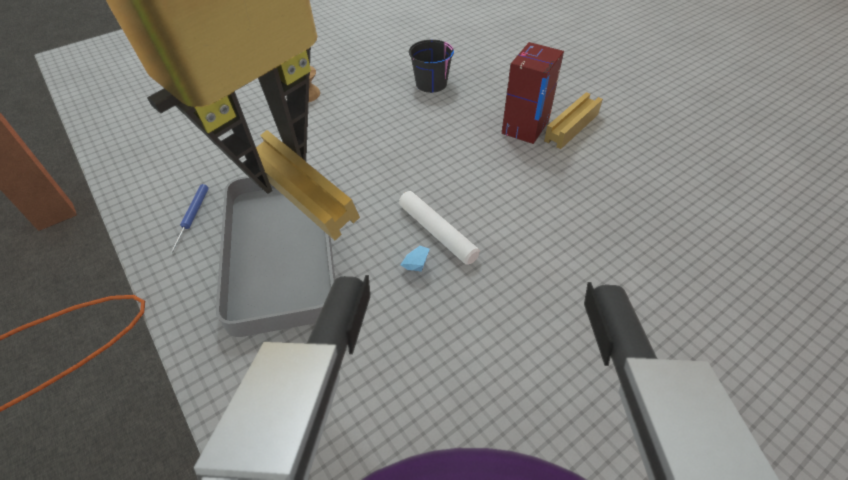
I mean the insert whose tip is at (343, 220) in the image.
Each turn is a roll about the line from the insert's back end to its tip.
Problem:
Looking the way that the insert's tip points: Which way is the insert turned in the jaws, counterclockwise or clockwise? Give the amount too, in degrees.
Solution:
9 degrees clockwise
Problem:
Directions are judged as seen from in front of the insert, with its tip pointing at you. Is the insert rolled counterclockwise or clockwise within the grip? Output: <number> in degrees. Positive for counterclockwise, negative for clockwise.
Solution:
+9
